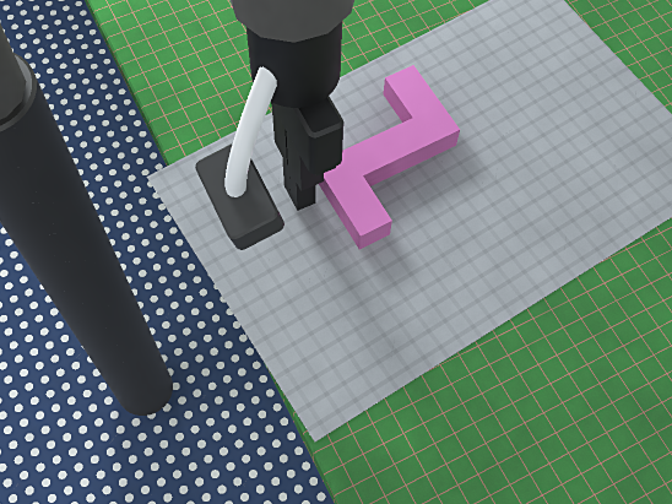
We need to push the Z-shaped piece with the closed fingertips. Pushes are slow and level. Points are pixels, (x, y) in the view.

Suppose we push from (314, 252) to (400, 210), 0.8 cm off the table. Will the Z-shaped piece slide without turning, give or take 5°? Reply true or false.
false
